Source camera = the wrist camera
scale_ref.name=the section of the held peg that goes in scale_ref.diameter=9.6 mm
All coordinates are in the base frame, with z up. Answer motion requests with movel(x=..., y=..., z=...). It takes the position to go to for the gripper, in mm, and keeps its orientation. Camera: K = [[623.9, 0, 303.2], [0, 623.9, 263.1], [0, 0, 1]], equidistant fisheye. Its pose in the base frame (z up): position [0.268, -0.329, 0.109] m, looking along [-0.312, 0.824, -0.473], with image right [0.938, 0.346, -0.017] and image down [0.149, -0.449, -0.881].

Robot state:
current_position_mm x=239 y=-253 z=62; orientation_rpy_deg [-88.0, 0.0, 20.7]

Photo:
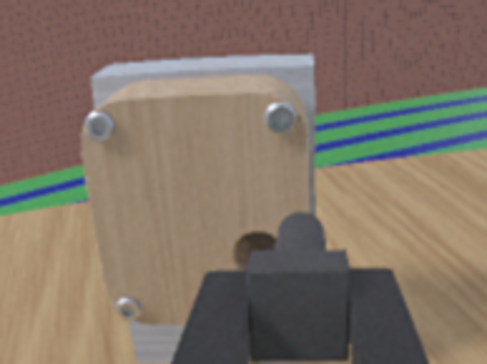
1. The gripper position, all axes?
x=239 y=-253 z=62
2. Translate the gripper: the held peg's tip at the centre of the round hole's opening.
movel(x=226, y=-245, z=51)
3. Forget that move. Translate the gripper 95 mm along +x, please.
movel(x=334, y=-253, z=62)
